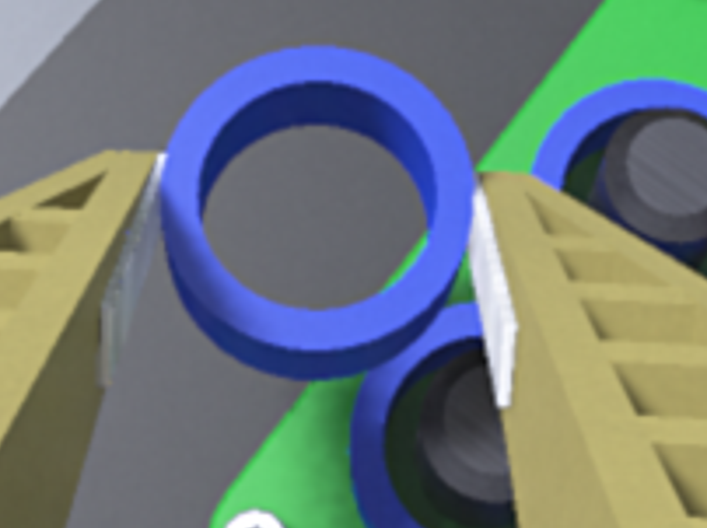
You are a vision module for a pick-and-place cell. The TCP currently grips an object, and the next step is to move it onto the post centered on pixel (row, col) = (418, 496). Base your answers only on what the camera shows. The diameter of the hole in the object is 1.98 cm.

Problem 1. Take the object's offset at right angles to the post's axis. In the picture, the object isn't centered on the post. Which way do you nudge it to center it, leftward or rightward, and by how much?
Rightward, 16.1 mm
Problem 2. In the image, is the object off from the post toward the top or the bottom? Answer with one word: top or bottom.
top
